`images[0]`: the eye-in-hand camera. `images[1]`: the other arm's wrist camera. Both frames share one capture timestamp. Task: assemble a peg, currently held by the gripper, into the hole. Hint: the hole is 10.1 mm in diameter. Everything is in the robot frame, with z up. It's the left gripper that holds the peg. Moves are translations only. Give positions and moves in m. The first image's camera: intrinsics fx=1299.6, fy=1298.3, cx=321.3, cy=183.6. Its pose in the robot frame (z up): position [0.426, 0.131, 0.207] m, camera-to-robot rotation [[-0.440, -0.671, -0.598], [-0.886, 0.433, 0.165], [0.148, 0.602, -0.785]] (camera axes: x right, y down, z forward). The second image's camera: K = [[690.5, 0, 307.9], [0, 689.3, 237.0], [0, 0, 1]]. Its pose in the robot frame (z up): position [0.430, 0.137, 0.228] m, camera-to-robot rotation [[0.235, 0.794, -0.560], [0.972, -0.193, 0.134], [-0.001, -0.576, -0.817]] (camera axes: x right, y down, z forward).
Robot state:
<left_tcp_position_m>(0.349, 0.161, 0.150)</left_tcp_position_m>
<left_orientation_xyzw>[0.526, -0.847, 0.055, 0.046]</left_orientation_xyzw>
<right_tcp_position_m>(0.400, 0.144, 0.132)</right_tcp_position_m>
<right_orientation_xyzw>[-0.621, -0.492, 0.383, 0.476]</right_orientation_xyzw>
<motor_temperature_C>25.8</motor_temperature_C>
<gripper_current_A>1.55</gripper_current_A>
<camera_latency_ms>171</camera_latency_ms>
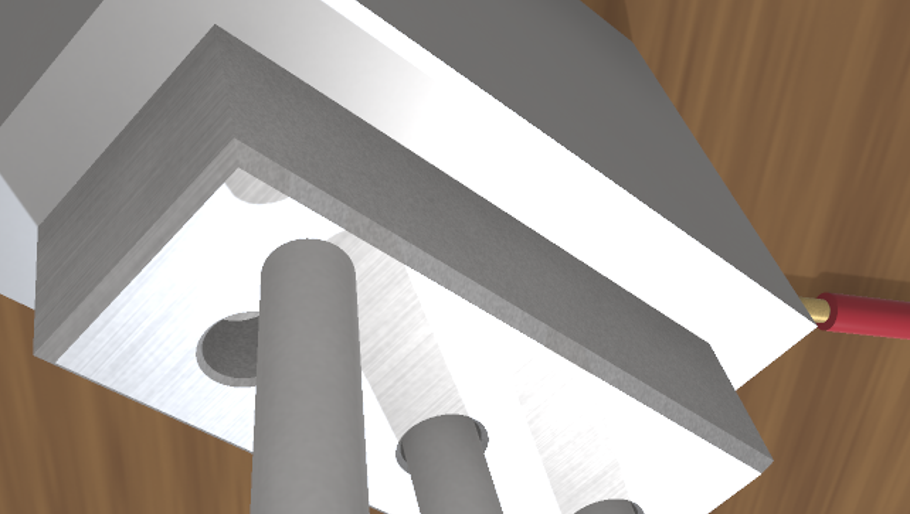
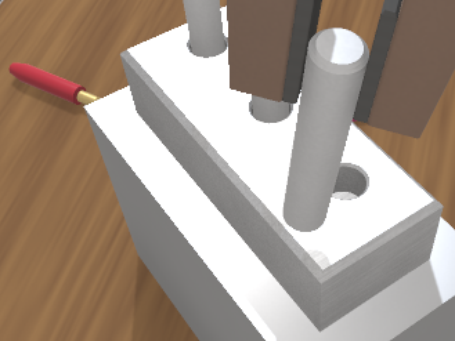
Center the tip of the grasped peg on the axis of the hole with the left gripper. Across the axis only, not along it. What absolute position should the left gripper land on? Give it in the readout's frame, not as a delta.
(0.336, 0.174, 0.150)

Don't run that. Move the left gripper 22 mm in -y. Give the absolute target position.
(0.349, 0.139, 0.150)
